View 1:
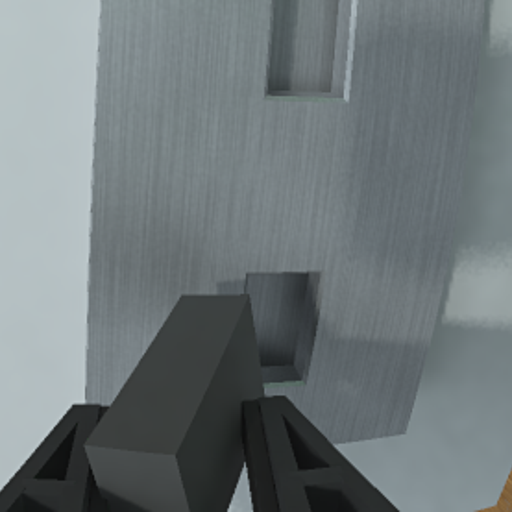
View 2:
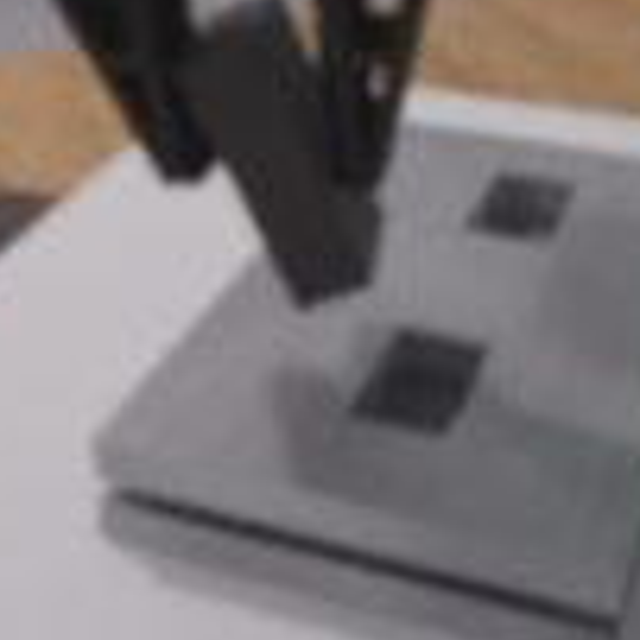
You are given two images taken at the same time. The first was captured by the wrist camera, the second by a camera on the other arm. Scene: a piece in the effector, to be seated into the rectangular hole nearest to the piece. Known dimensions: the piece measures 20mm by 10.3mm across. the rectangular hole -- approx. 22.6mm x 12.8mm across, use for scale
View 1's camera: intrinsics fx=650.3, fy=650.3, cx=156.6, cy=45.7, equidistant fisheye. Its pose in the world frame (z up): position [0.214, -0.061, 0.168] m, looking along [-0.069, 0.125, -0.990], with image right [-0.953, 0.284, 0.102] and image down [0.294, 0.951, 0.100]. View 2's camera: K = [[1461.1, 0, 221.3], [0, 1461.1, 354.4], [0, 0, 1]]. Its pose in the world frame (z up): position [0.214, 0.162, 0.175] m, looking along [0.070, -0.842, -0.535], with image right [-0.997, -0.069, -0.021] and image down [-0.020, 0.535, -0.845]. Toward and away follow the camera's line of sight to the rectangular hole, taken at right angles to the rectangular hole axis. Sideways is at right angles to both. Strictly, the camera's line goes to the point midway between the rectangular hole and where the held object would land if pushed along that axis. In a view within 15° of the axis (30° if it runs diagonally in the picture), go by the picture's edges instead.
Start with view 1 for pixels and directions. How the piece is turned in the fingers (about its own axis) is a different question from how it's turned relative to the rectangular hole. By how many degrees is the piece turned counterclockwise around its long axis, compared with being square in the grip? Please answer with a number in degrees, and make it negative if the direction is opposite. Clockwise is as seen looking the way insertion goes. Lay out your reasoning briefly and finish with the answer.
Across its tip, its midline runs from [192, 350] to [258, 350]
Square in the fingers, that would run from [192, 346] to [258, 354]
So it's rolled about 9° counterclockwise
=> 9
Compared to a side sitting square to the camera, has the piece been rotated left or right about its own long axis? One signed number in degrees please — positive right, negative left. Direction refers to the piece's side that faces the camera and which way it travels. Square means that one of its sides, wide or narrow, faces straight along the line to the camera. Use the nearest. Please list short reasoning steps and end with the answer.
Across its tip, its midline runs from [192, 350] to [258, 350]
Square to the camera, that would run from [193, 337] to [256, 363]
So it's rolled about 27° left
=> -27
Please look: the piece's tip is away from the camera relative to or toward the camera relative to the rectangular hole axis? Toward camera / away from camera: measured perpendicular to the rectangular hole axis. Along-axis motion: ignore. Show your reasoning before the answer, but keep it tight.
View 1: tip at [224, 350], rectangular hole at [278, 333]
View 2: tip at [343, 262], rectangular hole at [419, 376]
Let g be the gap along the axis, d the offset away from view 1's camera, and s the offset to the right in view 1
s ≈ -8.9 mm
In view 1 it looks -1.4 mm out along the axis: 0.58 g + 0.82 d + 0.05 s = -1.4
In view 2 it looks 14.0 mm out along the axis: 0.84 g - 0.53 d + 0.11 s = 14.0
Solving: g = 11.8 mm, d = -9.5 mm
=> toward
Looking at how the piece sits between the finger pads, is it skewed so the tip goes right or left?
right
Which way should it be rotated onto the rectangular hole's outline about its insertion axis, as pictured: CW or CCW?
CW
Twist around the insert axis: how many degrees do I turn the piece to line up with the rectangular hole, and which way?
14°, clockwise
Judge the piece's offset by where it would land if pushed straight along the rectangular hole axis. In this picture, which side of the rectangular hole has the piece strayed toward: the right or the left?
It has strayed toward the left.
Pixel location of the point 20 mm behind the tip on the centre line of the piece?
[185, 436]
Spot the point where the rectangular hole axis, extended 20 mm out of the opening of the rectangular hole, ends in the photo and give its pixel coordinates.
[314, 398]
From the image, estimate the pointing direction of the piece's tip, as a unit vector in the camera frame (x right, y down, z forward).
[0.33, -0.16, 0.93]
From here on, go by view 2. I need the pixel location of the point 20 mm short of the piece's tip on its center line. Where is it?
[277, 127]
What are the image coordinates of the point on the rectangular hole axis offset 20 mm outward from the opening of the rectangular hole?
[428, 237]
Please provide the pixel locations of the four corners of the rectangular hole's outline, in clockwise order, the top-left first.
[399, 324], [492, 343], [442, 435], [341, 412]
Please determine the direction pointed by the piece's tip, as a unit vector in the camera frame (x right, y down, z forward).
[0.44, 0.80, 0.40]
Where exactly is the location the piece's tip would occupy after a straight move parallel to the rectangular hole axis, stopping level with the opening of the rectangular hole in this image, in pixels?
[341, 340]
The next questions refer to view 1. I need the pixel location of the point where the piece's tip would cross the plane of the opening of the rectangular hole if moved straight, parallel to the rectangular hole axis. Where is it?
[211, 313]
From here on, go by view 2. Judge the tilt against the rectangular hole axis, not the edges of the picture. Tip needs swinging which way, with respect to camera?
Away from the camera.
